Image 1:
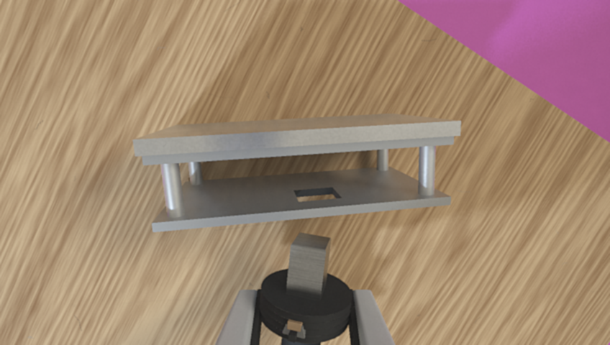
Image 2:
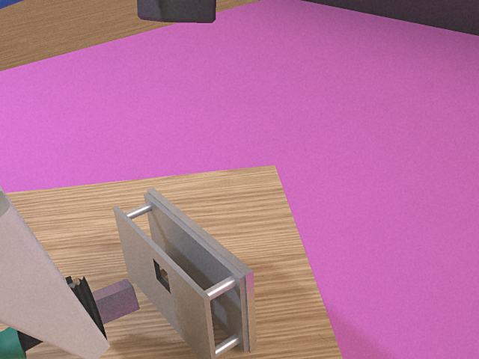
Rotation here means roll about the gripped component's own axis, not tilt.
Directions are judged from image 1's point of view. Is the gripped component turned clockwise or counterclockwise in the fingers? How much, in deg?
Clockwise, 13 degrees

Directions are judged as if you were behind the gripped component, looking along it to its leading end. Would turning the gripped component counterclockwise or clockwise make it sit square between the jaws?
Clockwise
